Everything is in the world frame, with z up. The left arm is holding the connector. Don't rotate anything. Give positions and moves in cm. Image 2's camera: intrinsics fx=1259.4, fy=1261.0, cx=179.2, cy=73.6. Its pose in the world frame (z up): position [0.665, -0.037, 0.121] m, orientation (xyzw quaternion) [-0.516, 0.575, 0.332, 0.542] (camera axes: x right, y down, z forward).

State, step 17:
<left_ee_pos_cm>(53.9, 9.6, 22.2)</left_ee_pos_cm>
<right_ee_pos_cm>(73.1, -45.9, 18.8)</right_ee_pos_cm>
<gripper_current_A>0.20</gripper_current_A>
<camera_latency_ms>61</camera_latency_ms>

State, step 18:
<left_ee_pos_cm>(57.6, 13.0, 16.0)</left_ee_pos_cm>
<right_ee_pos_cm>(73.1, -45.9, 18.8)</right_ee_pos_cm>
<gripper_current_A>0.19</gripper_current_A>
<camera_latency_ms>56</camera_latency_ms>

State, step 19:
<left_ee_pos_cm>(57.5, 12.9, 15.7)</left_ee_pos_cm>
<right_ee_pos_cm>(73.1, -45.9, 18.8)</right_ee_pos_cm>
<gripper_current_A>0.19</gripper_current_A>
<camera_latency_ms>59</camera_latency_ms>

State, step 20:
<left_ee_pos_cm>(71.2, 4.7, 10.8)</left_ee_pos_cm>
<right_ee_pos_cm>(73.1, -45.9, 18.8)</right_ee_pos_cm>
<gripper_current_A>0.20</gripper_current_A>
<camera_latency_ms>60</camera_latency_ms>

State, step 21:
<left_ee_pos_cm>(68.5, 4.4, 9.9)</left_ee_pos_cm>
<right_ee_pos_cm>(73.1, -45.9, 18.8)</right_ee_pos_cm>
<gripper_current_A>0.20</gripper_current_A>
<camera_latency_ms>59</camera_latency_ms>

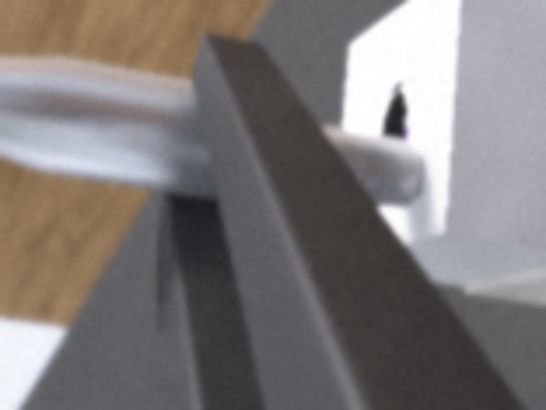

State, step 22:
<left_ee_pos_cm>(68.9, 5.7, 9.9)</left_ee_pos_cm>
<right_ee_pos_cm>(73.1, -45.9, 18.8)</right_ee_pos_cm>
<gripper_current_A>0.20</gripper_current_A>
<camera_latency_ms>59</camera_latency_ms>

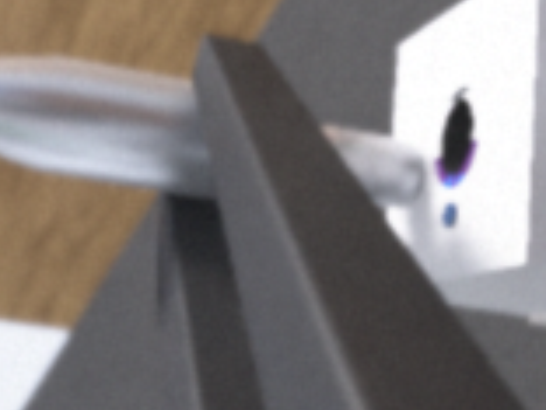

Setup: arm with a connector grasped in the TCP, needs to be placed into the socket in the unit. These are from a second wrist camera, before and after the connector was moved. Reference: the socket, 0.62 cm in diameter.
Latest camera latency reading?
59 ms
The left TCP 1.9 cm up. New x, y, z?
(68.9, 5.7, 11.8)
